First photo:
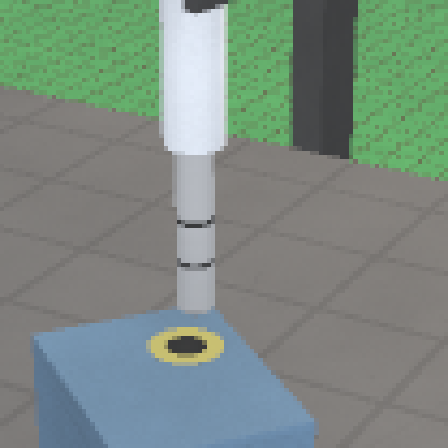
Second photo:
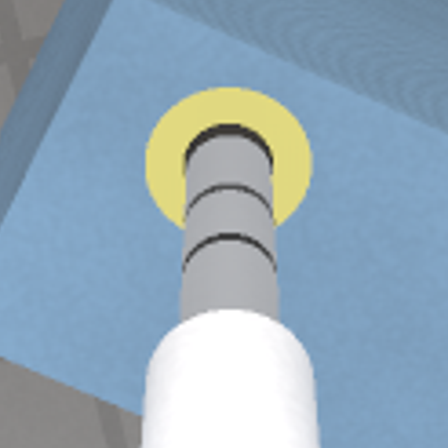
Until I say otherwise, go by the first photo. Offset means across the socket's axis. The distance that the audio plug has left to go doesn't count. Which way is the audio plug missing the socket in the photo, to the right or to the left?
It's missing it to the right.

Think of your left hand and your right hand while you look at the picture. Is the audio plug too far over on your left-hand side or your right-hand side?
It's too far over on the right-hand side.

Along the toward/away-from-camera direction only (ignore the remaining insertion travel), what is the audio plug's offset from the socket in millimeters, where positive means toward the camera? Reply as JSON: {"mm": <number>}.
{"mm": -2}
